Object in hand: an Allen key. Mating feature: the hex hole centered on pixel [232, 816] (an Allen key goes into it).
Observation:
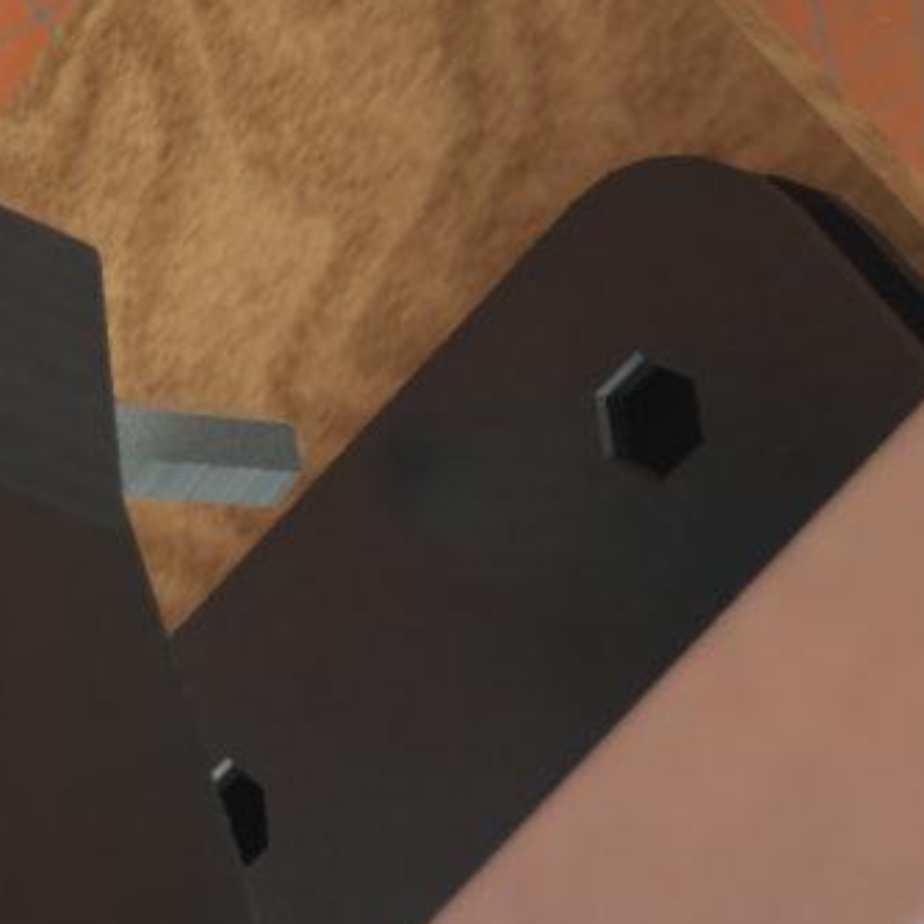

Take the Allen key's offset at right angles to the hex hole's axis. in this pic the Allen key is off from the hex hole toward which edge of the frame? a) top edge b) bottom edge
a

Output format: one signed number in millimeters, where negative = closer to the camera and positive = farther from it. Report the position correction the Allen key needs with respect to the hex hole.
11.1

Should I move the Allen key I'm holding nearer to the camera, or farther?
I should move it farther.

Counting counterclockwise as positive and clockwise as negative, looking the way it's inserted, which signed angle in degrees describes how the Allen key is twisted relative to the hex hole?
5°
